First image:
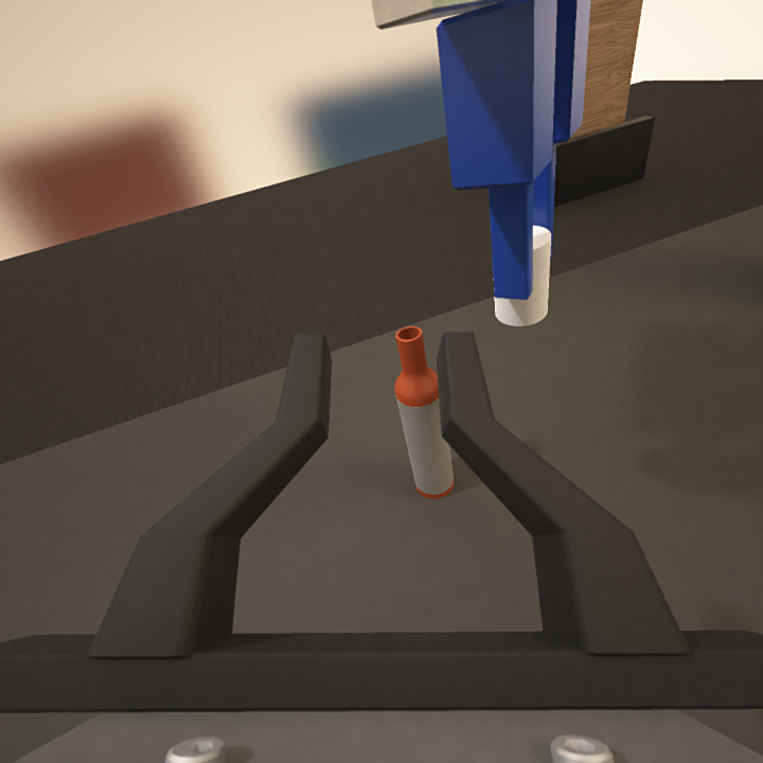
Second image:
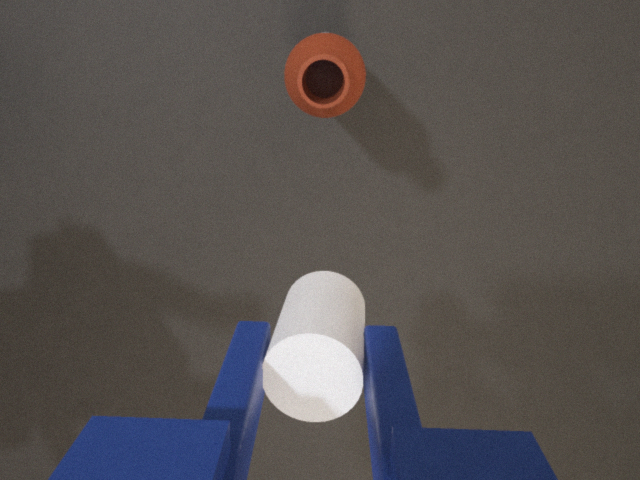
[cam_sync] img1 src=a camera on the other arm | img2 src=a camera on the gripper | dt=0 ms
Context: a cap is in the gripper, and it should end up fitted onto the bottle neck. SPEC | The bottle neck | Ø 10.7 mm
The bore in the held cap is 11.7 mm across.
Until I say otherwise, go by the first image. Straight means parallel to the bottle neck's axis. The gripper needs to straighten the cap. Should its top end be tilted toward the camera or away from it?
away

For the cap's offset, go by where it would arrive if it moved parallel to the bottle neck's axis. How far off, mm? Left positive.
-40.3 mm

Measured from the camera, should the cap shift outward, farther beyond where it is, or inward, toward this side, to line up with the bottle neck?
Outward
